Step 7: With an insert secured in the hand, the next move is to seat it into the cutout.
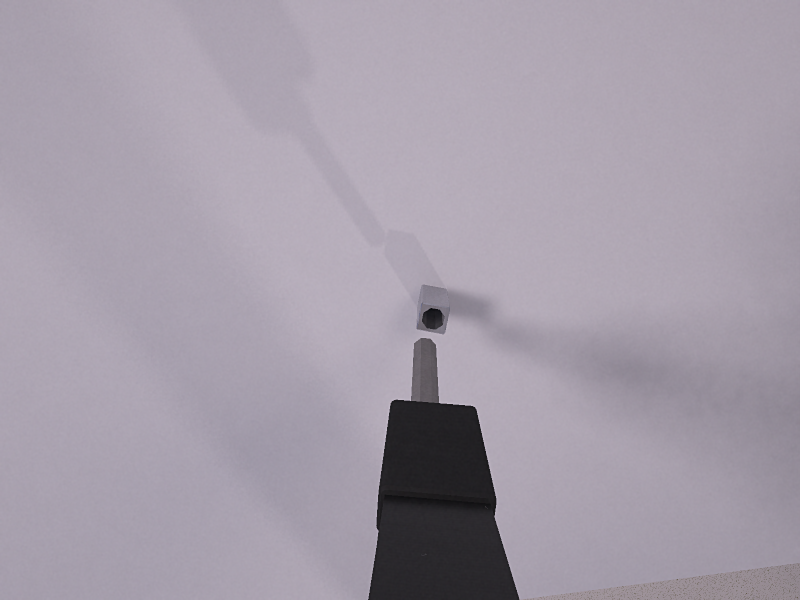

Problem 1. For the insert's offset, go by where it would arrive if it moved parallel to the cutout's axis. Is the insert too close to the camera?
No.
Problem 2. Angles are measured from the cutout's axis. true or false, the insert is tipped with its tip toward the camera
true
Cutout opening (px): (433, 318)
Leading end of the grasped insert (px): (424, 348)
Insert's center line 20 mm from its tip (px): (424, 376)
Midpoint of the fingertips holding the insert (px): (429, 453)
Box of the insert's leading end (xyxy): [413, 337, 435, 358]
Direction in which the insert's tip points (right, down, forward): [0.04, -0.32, 0.95]
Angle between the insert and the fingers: 4°
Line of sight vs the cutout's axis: 19°
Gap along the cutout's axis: 10.6 mm
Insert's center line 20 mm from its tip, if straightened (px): (424, 373)
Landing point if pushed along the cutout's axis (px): (424, 336)
